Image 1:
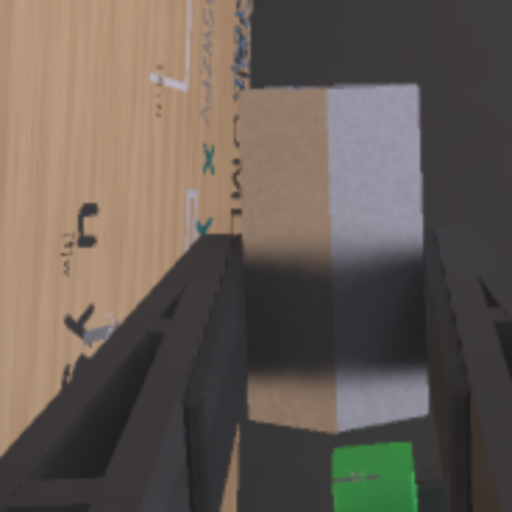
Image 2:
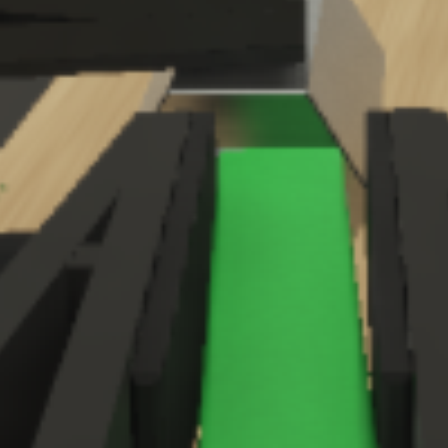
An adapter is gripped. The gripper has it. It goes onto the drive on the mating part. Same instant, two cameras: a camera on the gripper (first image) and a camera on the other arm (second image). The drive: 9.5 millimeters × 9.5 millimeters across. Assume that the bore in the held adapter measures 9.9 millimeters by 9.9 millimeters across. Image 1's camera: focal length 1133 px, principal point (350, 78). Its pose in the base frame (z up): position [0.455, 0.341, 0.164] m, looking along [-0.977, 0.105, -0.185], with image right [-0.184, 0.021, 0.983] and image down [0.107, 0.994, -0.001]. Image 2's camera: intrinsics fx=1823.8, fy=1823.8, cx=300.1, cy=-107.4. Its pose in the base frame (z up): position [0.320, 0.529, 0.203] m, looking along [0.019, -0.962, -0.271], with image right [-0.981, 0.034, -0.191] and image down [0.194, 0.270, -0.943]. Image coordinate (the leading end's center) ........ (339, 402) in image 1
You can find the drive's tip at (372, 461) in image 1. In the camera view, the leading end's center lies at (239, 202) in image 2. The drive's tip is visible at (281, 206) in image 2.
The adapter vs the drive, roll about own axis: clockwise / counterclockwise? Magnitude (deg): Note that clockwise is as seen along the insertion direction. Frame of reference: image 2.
counterclockwise, 0.3°

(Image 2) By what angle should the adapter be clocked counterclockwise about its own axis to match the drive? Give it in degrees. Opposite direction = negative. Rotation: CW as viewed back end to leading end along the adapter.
-0.3

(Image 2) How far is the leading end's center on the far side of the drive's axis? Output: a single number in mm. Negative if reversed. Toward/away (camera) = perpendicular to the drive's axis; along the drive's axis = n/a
3.1

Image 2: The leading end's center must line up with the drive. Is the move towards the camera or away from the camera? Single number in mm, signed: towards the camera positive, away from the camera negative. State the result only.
3.1

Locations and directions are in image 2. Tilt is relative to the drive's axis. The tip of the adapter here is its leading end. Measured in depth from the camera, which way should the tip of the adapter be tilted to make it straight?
Toward the camera

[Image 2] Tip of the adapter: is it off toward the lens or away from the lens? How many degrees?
Away from the lens, 3.7°

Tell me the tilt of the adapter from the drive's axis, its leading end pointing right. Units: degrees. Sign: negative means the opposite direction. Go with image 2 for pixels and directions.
-4.6
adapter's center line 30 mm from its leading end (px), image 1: (330, 141)
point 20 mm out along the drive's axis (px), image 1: (356, 296)
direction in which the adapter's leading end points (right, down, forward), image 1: [0.03, 1.00, 0.01]
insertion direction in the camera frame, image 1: [0.10, 0.99, 0.09]
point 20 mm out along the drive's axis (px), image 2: (278, 123)
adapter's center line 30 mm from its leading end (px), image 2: (268, 74)
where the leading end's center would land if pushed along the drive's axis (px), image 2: (238, 244)
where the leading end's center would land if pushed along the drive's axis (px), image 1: (347, 476)
